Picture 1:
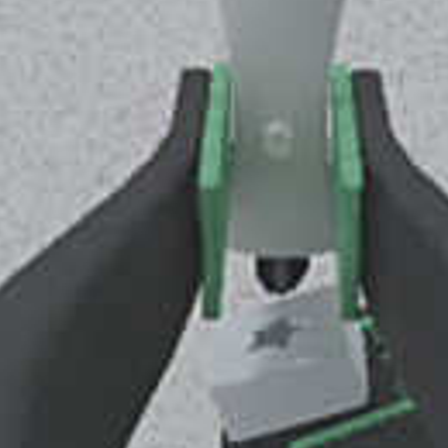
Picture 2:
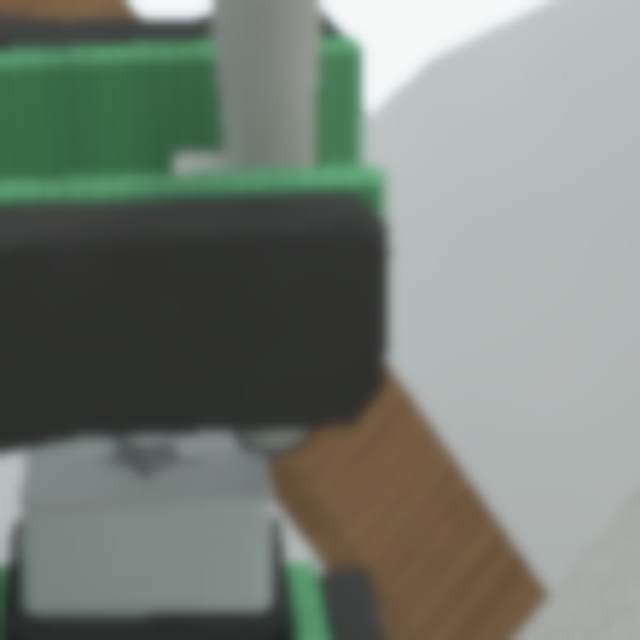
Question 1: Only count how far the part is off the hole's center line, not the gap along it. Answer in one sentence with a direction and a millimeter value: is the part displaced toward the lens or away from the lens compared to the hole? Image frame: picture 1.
It is displaced 7.9 mm away from the lens.
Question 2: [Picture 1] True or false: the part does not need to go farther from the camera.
True
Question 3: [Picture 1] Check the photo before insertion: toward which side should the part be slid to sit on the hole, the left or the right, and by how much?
The left, 2.4 mm
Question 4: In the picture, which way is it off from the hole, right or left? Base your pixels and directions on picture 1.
right
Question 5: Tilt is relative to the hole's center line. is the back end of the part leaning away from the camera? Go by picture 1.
no
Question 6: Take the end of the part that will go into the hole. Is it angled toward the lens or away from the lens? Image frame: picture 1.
Away from the lens
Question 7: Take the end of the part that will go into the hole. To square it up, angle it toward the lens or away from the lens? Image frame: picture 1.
Toward the lens
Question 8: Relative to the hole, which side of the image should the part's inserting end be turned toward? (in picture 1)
Right
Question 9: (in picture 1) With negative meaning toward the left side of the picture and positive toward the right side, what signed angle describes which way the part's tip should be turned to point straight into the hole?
+19°
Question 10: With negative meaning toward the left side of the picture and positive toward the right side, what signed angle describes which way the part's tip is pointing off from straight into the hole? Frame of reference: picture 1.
-19°
